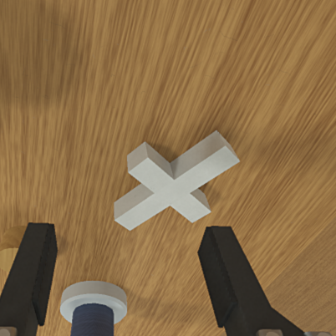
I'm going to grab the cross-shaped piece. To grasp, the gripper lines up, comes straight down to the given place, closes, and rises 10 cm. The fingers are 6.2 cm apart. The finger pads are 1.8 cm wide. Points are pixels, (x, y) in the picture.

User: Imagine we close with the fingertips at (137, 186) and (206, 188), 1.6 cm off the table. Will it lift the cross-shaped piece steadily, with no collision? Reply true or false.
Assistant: true
